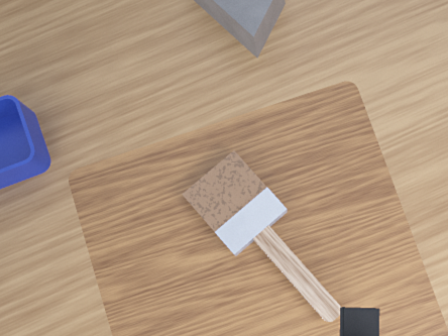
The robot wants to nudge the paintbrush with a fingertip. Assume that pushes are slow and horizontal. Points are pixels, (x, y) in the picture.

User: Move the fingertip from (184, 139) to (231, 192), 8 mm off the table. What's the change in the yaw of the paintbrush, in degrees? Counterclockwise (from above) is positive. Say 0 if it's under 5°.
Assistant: 0
